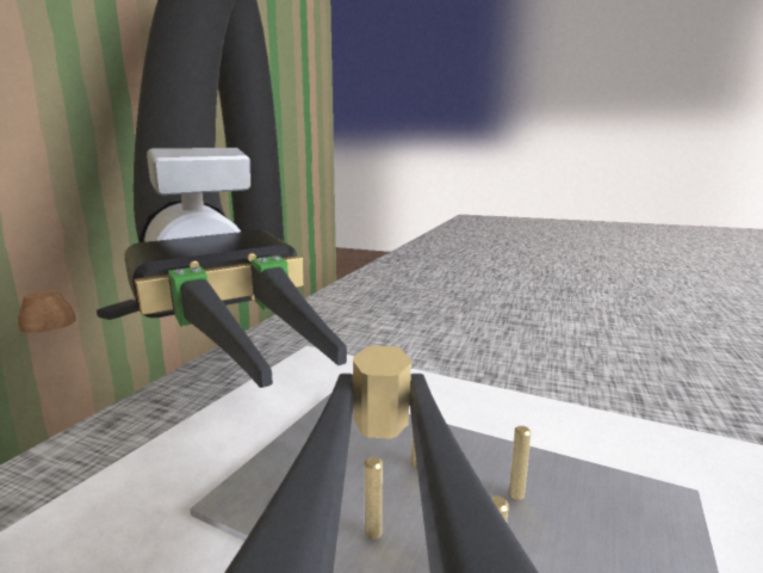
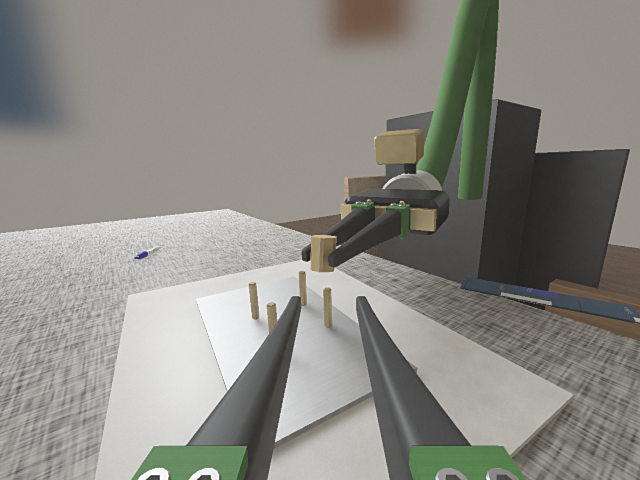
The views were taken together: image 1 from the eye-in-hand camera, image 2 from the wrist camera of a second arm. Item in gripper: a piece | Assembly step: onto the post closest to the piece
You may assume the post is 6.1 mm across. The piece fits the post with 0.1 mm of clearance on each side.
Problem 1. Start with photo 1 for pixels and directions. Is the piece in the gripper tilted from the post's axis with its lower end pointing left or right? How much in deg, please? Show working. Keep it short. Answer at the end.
Lower end at (381, 420)
20 mm back along its center line: (381, 368)
If it were straight, that would be at (381, 364)
The difference has a component of 0.5 px right
At about 3.24 px/mm, that's 0.5 / 3.24 = 0.2 mm
Its tail end leans asin(0.2 / 20) = 1° that way, so its lower end points left
So: Left, 1°

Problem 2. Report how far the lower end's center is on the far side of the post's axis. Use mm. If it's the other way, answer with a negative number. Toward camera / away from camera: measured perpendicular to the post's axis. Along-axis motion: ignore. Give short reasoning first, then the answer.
Photo 1: lower end at (381, 420), post at (373, 461)
Photo 2: lower end at (322, 269), post at (327, 288)
Let g be the gap along the axis, d the offset away from photo 1's camera, and s the offset to the right in photo 1
s ≈ 2.5 mm
In photo 1 it looks 12.1 mm out along the axis: 0.8 g + 0.6 d - 0.01 s = 12.1
In photo 2 it looks 13.0 mm out along the axis: 0.91 g - 0.34 d + 0.22 s = 13.0
Solving: g = 14.2 mm, d = 1.3 mm
So: +1.3

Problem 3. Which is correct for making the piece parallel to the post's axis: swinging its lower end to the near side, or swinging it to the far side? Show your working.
Lower end at (381, 420)
20 mm back along its center line: (381, 368)
If it were straight, that would be at (381, 364)
The difference has a component of 3.9 px to the near side
At about 1.43 px/mm, that's 3.9 / 1.43 = 2.7 mm
Its tail end leans asin(2.7 / 20) = 8° that way, so its lower end points to the far side
So: Near side

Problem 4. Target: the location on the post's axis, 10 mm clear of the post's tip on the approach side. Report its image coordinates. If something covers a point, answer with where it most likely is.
(373, 434)

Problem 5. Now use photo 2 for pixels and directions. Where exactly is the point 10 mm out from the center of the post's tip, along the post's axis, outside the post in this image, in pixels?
(326, 275)

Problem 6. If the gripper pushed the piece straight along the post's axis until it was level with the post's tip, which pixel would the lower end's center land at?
(323, 288)

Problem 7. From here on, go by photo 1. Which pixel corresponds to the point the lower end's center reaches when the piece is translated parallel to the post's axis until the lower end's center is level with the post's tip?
(380, 458)

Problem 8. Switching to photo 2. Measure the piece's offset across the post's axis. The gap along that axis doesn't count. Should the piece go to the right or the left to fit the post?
It should go to the right.

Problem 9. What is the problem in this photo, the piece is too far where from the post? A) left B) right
A
